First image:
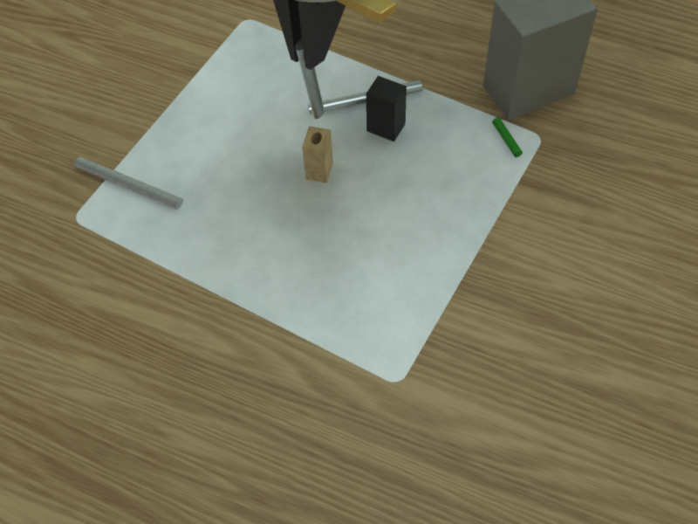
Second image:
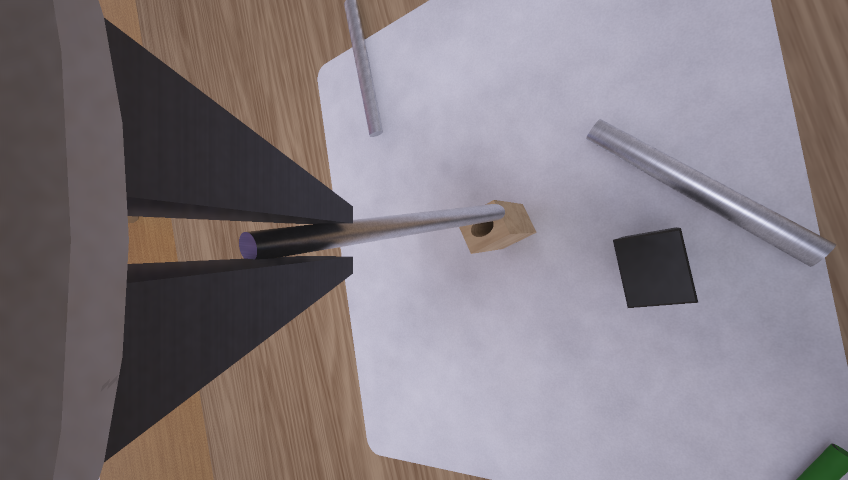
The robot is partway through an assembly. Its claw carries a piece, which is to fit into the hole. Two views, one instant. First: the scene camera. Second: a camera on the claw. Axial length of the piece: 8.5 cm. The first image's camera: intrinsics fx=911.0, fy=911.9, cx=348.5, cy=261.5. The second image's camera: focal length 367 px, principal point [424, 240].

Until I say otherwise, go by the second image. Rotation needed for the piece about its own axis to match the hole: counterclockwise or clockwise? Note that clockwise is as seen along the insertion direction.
Counterclockwise
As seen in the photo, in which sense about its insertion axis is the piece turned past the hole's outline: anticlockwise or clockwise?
clockwise
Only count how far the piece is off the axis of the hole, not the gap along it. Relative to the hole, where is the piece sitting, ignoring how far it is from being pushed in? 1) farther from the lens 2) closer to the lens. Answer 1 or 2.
2
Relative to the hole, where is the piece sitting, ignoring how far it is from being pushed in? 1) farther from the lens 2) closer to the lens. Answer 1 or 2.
2
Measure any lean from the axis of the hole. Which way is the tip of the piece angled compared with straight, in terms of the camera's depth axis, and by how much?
Toward the camera, 12°
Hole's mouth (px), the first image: [316, 138]
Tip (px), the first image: [318, 113]
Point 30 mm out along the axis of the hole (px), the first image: [313, 108]
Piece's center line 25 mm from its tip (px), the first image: [314, 94]
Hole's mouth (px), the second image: [482, 227]
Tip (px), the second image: [493, 212]
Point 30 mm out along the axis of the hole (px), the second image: [444, 228]
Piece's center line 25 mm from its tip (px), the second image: [447, 218]
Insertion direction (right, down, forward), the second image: [0.54, -0.04, 0.84]
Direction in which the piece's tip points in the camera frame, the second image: [0.70, -0.13, 0.70]
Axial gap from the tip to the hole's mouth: 12.2 mm
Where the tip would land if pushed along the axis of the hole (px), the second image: [505, 213]
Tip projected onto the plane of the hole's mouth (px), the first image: [319, 125]
